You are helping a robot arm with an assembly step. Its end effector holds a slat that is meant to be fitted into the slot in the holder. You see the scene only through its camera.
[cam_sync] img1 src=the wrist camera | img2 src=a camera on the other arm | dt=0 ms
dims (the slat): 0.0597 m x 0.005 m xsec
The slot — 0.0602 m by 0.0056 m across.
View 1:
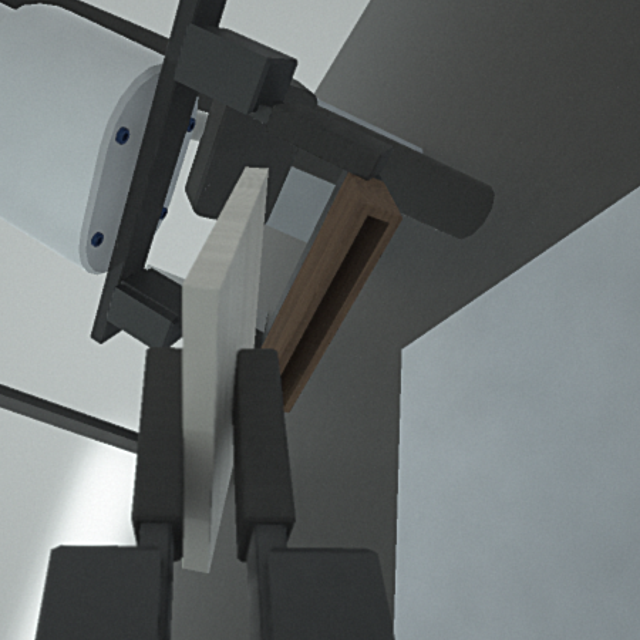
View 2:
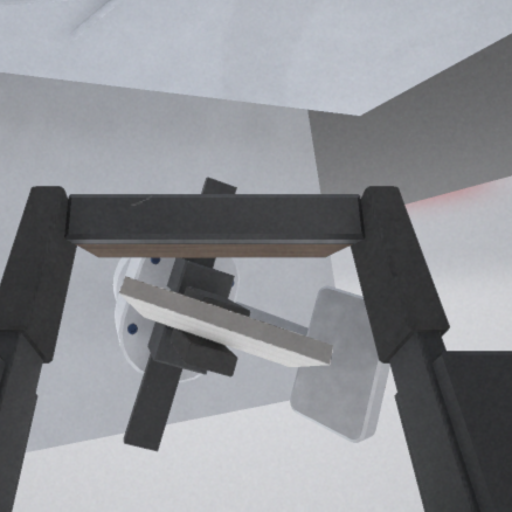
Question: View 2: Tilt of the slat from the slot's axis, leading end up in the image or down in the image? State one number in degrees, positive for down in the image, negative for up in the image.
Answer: -6
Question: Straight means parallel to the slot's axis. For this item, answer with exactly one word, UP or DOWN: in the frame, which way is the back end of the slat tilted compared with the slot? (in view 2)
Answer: DOWN
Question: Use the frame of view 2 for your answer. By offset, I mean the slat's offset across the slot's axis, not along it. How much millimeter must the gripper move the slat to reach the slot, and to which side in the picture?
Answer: 3.1 mm to the left
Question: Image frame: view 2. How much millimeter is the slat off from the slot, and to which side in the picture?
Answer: 3.1 mm to the right
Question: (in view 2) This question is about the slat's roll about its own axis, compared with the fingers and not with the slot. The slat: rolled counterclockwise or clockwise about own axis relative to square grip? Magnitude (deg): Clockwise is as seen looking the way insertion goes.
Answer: 0°
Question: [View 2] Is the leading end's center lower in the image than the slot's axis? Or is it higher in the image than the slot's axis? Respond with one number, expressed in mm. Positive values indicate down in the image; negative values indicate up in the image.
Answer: 21.2
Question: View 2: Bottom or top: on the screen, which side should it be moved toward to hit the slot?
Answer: top
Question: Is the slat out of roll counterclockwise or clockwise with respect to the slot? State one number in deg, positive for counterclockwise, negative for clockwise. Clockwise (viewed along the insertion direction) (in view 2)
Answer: 18
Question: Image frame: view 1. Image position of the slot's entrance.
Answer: [321, 322]
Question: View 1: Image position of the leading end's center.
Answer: [248, 287]
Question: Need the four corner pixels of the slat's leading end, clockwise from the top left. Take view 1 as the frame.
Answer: [245, 167], [268, 168], [251, 384], [233, 381]
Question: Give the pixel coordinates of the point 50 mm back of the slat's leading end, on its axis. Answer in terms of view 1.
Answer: [209, 415]
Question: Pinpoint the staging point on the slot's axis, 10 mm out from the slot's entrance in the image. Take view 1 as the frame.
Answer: [324, 343]
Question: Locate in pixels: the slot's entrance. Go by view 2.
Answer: [211, 239]
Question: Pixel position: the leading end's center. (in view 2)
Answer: [223, 318]
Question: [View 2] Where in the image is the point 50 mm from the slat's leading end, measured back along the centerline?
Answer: [217, 333]
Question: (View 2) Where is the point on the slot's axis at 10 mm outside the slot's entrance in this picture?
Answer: [211, 244]
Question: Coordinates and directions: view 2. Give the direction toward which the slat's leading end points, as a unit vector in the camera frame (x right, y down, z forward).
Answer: [0.00, -0.43, -0.90]
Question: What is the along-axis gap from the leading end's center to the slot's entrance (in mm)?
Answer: 1.3 mm
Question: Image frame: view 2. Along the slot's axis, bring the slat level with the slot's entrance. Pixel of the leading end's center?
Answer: [223, 318]
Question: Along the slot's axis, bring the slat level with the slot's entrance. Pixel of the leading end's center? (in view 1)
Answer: [248, 285]
